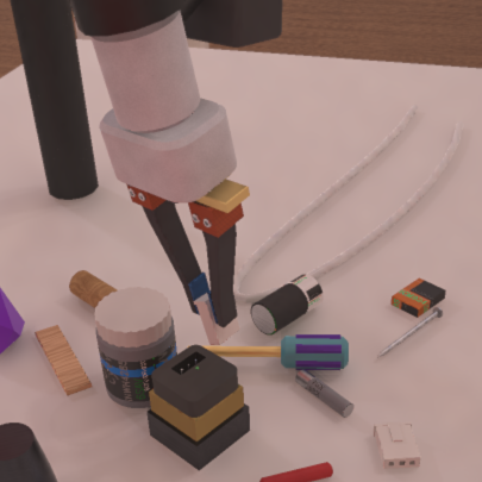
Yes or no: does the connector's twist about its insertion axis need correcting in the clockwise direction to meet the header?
Yes
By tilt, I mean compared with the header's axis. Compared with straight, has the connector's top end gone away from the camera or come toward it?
Away
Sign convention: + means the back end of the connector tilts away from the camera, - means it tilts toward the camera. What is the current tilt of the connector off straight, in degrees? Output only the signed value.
+17
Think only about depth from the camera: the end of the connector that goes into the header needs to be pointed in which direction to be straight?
Away from the camera
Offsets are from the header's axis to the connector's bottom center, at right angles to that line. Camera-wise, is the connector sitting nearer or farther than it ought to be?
farther
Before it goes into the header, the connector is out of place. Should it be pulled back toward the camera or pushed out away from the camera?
Pulled back
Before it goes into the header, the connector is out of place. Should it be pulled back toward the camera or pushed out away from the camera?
Pulled back
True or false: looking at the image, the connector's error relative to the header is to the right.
True
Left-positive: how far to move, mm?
23.0 mm
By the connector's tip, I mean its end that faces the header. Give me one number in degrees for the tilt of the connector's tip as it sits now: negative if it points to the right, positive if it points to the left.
-13°
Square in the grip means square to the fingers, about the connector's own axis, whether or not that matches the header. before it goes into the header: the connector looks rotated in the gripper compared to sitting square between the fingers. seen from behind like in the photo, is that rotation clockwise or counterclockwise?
counterclockwise
